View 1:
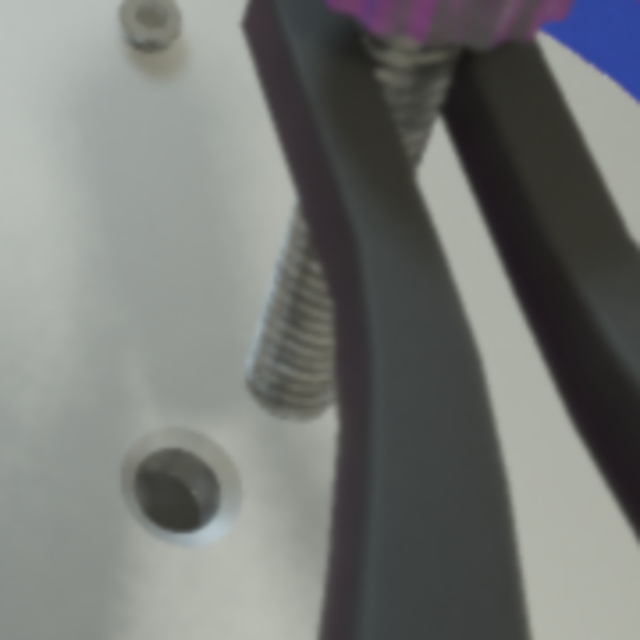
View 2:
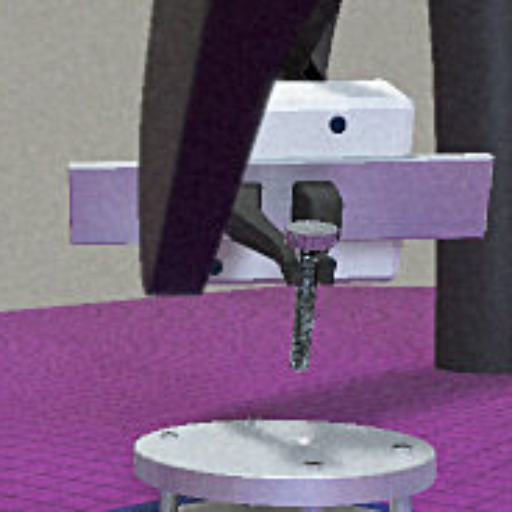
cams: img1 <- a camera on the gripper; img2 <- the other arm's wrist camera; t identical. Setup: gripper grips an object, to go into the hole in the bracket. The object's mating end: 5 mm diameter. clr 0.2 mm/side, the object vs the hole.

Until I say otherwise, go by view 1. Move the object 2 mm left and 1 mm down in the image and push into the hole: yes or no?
No. Swing the object's back end 17° down in the image, pivoting on its lower end. Then make that move, and slide it straight in.
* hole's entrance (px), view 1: [181, 486]
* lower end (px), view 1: [289, 385]
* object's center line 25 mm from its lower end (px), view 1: [393, 66]
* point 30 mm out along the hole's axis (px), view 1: [323, 326]
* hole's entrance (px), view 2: [303, 441]
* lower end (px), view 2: [298, 367]
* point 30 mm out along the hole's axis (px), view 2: [305, 322]
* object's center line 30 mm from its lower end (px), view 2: [309, 251]
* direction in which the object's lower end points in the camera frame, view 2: [0.01, 0.90, 0.43]
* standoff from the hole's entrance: 19 mm
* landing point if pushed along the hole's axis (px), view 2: [297, 441]
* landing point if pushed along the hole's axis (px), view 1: [205, 477]

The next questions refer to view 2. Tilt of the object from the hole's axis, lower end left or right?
left

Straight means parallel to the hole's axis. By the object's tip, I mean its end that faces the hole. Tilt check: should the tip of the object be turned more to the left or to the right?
right
